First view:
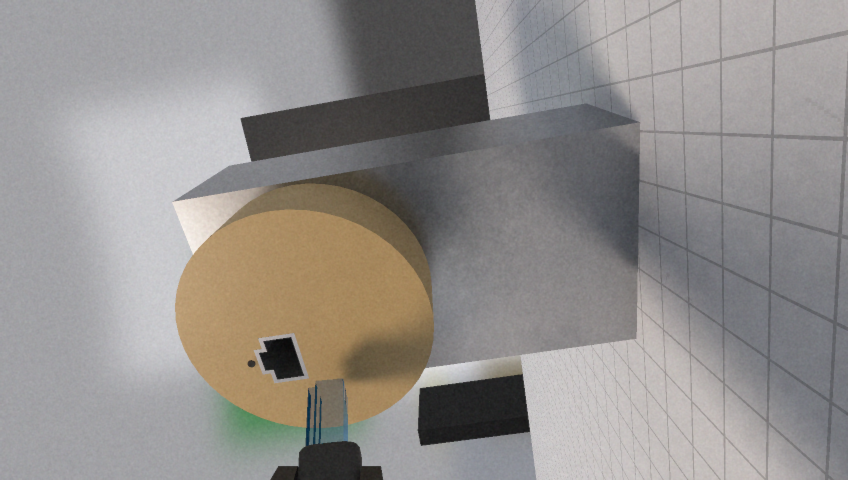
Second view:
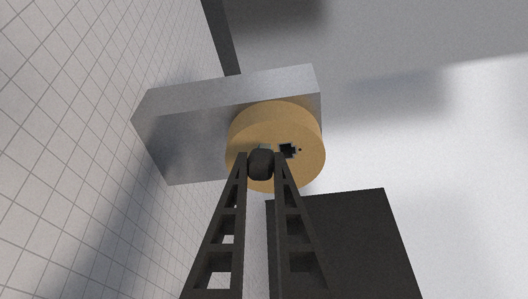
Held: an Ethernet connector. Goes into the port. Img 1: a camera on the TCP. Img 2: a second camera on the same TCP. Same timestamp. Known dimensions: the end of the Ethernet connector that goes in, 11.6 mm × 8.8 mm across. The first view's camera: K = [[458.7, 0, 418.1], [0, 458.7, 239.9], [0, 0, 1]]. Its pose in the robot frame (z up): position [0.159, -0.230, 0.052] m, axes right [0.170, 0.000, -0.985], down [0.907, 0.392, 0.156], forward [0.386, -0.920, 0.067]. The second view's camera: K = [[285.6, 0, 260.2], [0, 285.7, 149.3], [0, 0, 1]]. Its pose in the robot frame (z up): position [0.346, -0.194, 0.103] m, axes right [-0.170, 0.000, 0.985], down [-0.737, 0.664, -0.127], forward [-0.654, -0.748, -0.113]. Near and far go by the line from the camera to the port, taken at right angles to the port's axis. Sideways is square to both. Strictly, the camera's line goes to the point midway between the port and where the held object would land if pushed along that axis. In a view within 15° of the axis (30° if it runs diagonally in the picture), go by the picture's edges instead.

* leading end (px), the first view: (332, 389)
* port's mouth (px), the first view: (284, 358)
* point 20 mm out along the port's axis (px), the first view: (259, 416)
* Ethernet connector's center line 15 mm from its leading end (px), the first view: (331, 452)
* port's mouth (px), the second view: (285, 151)
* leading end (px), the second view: (265, 152)
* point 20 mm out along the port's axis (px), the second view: (288, 174)
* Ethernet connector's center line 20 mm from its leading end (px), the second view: (261, 163)
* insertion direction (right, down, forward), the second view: [0.00, -0.66, 0.75]
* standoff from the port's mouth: 6 mm
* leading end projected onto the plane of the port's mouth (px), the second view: (264, 145)
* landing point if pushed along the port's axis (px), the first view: (336, 372)
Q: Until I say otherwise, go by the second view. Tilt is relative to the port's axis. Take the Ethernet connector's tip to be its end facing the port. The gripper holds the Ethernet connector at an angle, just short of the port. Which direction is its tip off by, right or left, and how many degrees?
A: Right, 4 degrees
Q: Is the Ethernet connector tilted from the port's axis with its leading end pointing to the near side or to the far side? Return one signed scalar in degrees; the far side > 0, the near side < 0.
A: 26
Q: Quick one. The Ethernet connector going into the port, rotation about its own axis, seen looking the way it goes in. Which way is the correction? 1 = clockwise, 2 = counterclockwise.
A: 2
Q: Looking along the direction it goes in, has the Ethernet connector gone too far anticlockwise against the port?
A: No
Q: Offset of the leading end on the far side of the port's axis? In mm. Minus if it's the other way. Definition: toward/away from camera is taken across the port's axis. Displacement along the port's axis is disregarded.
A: -6
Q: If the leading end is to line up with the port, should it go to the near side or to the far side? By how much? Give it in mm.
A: 6 mm to the far side
